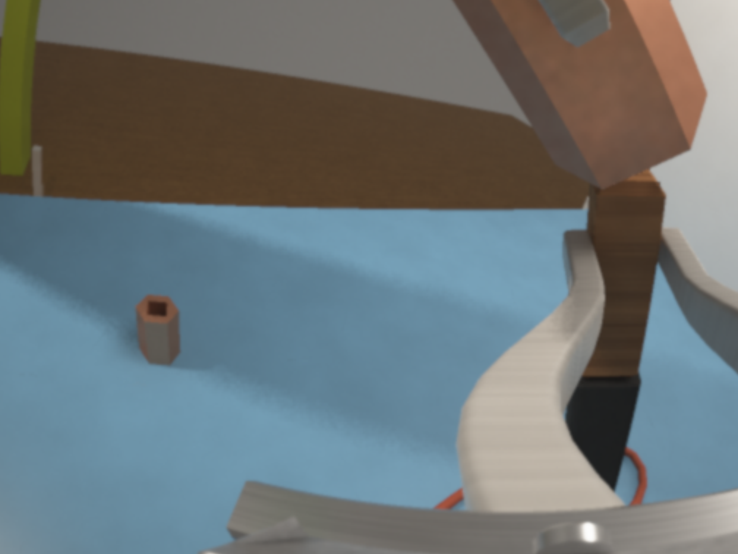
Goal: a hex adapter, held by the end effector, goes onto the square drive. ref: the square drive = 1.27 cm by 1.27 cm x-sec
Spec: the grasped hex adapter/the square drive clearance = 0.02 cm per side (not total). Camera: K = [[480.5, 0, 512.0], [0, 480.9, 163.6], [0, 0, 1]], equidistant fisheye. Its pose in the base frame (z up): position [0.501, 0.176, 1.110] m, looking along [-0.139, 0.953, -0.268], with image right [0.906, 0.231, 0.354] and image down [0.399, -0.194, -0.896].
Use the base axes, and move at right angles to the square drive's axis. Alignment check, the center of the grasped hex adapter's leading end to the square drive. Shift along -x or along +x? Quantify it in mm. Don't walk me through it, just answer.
0.3 mm -x
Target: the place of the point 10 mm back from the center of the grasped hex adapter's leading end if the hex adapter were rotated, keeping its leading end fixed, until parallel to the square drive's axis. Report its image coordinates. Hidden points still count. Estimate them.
(635, 71)
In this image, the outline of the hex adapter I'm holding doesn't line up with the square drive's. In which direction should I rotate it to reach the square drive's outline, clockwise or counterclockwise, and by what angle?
Counterclockwise, 2°.
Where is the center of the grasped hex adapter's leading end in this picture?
(631, 130)
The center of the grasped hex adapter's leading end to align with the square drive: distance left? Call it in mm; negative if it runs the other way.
0.3
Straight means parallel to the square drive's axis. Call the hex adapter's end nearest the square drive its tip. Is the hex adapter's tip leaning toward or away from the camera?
It's leaning away from the camera.
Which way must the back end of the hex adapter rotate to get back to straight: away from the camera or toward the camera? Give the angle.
Away from the camera, 21°
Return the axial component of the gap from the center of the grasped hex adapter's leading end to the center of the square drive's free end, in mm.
9.1
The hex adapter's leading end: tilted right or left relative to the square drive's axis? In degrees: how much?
26° right
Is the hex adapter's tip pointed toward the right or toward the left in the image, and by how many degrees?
Toward the right, 26°
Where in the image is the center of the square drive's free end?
(627, 173)
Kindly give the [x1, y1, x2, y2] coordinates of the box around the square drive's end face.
[596, 164, 661, 183]
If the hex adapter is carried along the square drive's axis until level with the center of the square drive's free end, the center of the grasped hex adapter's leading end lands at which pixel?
(627, 182)
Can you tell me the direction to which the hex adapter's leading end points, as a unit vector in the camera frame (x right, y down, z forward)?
[0.50, 0.74, 0.45]
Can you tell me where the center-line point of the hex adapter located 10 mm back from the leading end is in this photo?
(607, 81)
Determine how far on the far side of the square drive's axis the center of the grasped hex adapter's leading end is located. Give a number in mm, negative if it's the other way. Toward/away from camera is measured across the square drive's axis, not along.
-5.1
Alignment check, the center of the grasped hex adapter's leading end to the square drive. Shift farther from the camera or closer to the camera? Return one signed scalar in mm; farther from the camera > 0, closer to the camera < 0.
5.1
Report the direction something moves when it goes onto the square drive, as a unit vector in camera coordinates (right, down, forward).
[0.00, 0.95, 0.30]
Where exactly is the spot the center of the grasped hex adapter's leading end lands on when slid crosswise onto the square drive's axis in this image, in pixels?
(630, 124)
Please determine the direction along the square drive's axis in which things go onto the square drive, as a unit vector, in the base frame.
[0.34, 0.10, -0.94]
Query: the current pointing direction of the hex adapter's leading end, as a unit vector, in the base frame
[0.69, 0.40, -0.61]
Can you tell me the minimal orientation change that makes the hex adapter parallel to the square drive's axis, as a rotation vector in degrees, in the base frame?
[-19, 27, -4]
